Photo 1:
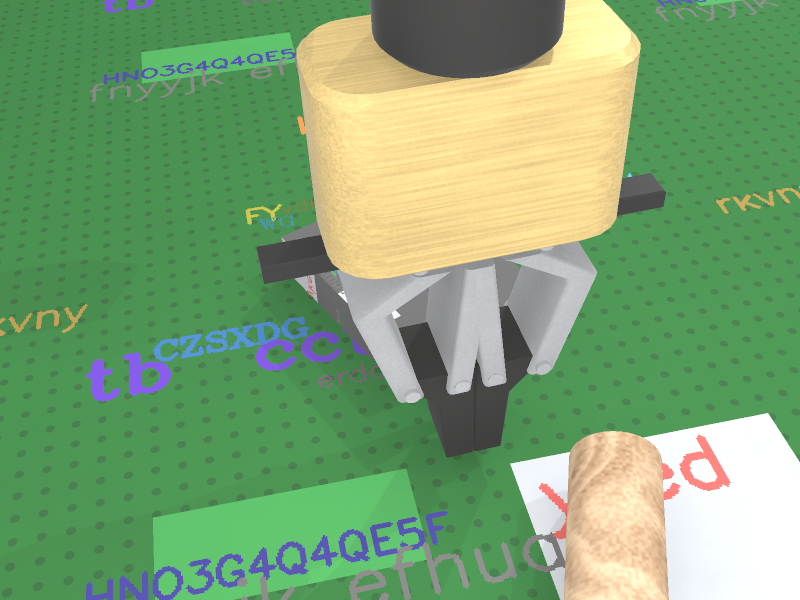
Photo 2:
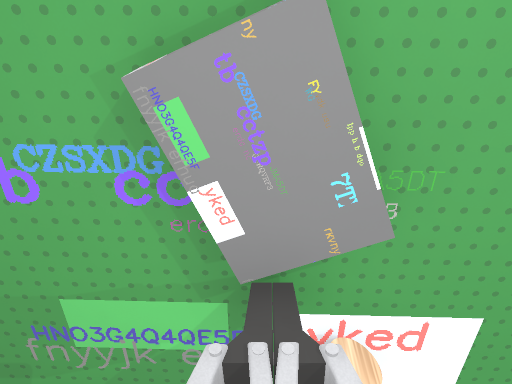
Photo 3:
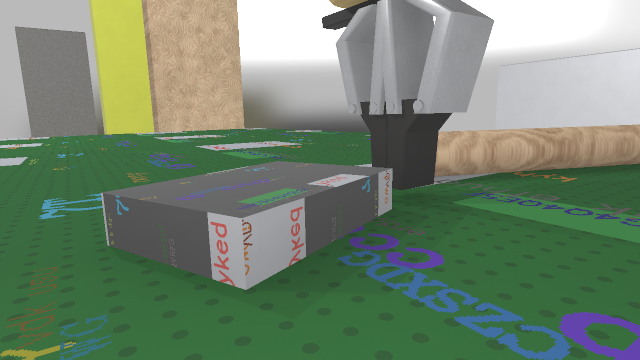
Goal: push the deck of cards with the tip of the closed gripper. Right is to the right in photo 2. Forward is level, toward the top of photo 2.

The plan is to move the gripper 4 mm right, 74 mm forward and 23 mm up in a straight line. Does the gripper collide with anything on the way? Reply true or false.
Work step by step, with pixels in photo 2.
Path of the gripper's tip: [272, 301] to [292, 177]
Height above the table: 6 mm to 30 mm
After 12 mm, a finger hits the deck of cards at [251, 281].
Answer: true
